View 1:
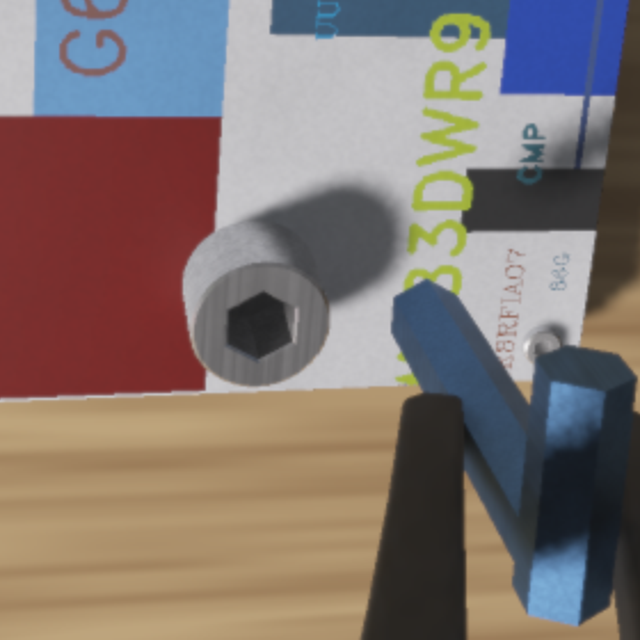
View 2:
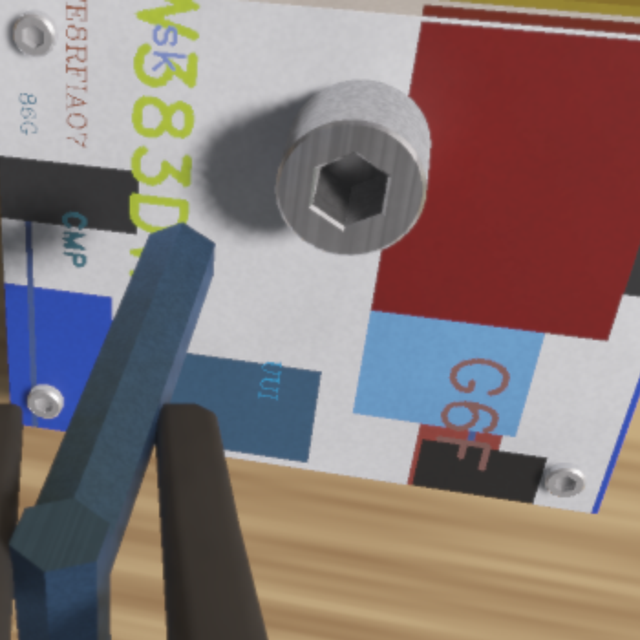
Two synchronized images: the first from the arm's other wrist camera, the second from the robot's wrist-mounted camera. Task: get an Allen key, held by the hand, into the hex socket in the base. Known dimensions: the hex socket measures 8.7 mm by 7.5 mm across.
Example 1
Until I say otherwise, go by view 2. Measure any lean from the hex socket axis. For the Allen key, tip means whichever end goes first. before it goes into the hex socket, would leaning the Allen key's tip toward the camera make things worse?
yes

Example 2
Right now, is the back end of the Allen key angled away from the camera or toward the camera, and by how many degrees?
Away from the camera, 5 degrees

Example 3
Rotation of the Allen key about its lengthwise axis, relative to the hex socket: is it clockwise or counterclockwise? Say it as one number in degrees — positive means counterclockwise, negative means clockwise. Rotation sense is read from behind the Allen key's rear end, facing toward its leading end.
0

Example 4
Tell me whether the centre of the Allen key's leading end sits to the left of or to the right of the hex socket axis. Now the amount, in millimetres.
16 mm left

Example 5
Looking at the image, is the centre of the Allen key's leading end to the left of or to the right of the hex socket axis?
Left

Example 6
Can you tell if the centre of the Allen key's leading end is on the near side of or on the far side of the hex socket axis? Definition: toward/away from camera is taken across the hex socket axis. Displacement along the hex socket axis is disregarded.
Far side

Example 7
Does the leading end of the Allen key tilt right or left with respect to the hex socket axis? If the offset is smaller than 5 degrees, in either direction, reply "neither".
neither

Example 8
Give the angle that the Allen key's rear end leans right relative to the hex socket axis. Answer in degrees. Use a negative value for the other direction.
-1

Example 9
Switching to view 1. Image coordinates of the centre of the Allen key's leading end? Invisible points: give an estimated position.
[422, 311]

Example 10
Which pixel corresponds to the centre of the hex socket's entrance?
[261, 327]

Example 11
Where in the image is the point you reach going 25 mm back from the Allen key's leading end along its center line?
[488, 420]

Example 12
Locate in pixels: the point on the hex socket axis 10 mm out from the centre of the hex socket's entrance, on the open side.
[273, 373]

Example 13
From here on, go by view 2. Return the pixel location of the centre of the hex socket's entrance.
[349, 192]

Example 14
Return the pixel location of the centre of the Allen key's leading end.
[182, 252]

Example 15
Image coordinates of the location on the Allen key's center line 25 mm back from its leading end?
[126, 398]

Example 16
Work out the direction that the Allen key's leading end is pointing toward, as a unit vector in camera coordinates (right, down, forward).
[0.26, -0.68, 0.68]

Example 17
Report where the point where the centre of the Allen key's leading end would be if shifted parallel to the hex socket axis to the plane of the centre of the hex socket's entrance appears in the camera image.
[194, 220]

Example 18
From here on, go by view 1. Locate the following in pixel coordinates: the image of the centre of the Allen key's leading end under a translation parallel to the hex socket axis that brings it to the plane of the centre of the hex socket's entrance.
[408, 279]

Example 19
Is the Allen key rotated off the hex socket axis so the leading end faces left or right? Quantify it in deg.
3 degrees left

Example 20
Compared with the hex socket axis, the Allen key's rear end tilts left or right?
Right

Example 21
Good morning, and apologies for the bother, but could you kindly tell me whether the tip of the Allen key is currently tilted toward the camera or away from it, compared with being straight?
Away

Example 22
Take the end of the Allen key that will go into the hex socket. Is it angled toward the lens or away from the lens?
Away from the lens
